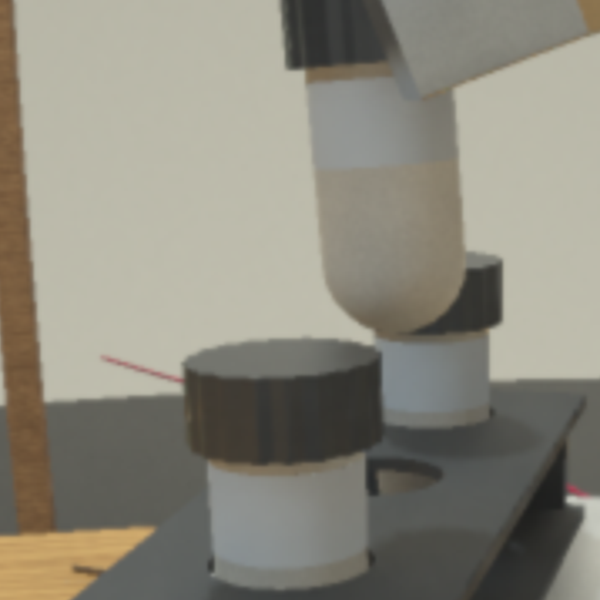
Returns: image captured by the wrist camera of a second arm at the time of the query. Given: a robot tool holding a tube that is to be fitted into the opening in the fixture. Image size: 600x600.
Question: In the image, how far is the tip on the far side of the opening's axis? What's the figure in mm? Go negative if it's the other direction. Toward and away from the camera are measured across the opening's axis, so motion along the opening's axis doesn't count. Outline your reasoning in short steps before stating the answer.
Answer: Tip at (399, 330), opening at (372, 475)
Gap along the axis ≈ 27.5 mm
Pushed straight in, it lands at (403, 500)
Its miss has a component of 26.1 px to the near side
Scale that way ≈ 1.7 px/mm
Offset = 26.1 / 1.7 = 15.4 mm
Final answer: -15.4
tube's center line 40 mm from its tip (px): (378, 72)
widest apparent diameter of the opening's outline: 142 px
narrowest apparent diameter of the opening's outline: 38 px
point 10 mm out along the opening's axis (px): (370, 417)
